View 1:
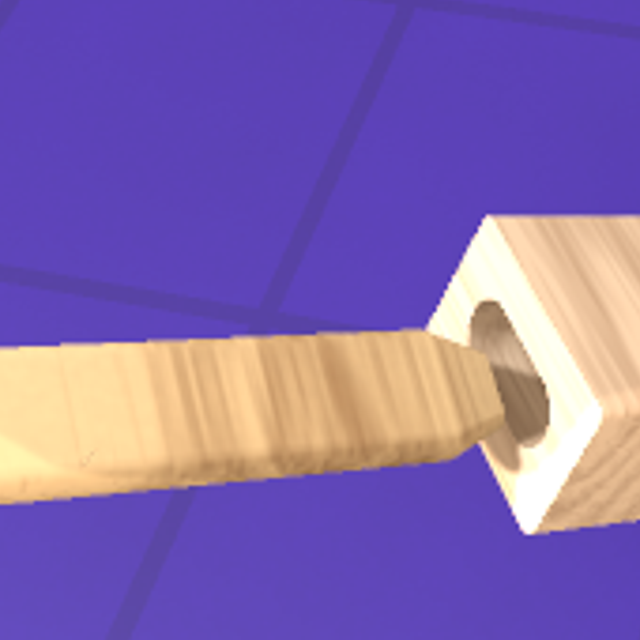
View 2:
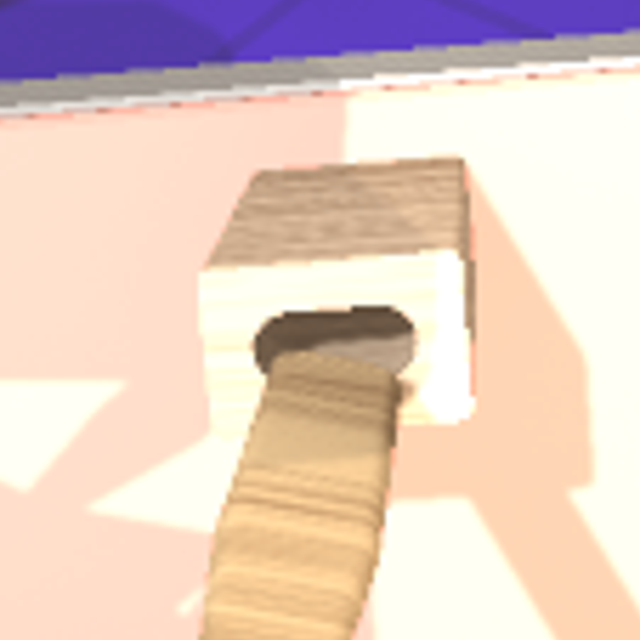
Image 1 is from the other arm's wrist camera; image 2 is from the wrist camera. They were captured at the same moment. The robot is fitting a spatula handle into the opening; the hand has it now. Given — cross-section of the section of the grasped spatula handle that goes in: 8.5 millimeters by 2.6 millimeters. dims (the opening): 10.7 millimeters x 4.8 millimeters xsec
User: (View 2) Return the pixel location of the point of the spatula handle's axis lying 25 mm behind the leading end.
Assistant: (318, 457)
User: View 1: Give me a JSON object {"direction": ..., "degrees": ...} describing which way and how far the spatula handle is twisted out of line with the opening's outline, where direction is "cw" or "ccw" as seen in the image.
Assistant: {"direction": "cw", "degrees": 14.9}
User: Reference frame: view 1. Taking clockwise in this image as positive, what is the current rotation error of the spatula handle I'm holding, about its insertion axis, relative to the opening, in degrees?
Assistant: +14.9°
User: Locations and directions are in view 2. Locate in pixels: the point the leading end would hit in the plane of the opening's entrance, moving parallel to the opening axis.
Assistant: (339, 366)
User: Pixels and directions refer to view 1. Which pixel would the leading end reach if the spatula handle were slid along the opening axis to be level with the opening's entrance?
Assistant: (500, 389)
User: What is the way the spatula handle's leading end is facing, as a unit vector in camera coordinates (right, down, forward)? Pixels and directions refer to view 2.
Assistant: [0.01, -0.24, 0.97]
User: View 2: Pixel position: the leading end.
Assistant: (339, 368)
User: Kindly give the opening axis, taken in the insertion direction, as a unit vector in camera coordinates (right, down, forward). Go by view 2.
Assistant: [0.01, -0.24, 0.97]
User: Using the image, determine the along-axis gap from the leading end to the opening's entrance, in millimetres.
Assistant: 0.8
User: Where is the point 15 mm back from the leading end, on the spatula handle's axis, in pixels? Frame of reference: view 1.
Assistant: (264, 406)
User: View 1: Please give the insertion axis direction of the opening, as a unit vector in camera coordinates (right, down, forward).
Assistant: [0.77, 0.04, 0.64]
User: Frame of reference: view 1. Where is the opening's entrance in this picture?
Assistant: (508, 372)
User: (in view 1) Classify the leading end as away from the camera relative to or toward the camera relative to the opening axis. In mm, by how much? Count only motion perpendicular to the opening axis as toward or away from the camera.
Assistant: 1.0 mm away
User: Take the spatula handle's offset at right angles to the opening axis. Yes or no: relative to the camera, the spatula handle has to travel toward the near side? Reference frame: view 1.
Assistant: Yes
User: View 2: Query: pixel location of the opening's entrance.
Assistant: (335, 345)
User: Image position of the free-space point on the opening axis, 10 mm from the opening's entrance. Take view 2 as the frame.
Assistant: (327, 377)
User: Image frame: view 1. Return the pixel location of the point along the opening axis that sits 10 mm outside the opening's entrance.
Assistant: (363, 381)
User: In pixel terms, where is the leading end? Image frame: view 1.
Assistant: (489, 390)
